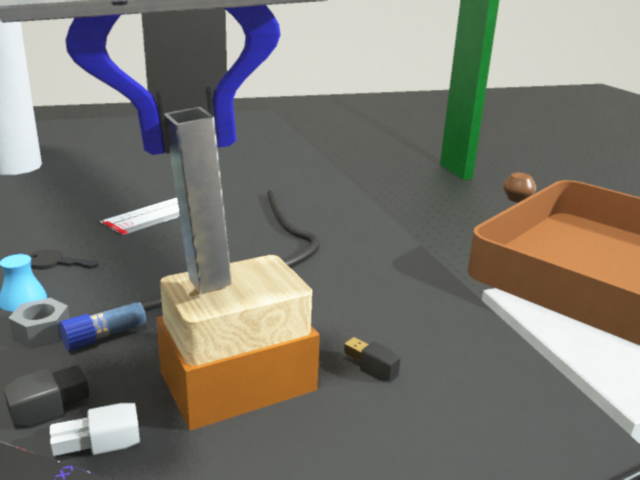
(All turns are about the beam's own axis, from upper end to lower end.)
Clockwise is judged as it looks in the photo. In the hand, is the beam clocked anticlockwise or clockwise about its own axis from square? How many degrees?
15.9 deg anticlockwise
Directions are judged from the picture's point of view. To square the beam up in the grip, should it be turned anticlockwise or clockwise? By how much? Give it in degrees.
15.9 deg clockwise
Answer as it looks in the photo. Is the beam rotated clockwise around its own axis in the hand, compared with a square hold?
no
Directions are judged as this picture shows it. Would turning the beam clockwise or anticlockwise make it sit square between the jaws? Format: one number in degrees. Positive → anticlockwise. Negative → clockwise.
-15.9
